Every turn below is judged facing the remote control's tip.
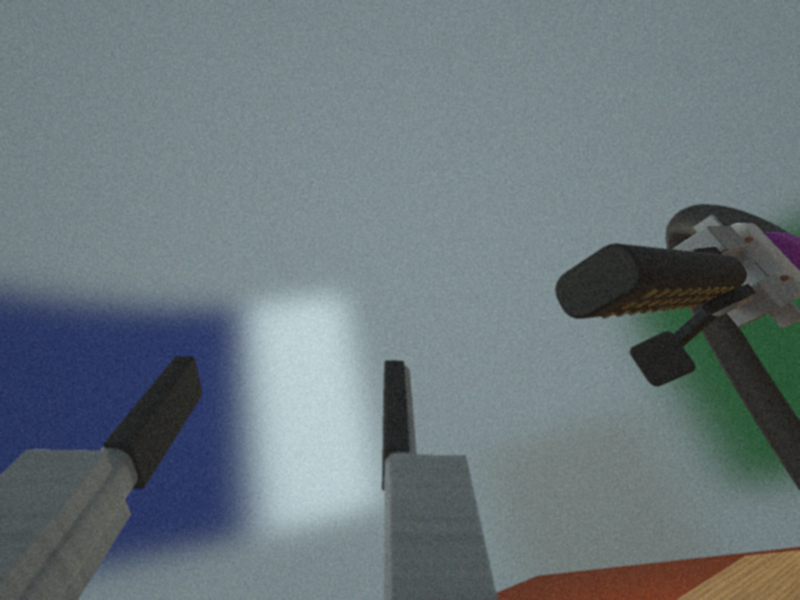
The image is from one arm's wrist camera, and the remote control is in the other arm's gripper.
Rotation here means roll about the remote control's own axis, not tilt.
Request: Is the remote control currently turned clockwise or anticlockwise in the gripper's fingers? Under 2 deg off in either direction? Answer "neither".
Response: Clockwise

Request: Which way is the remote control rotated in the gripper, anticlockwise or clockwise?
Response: Clockwise
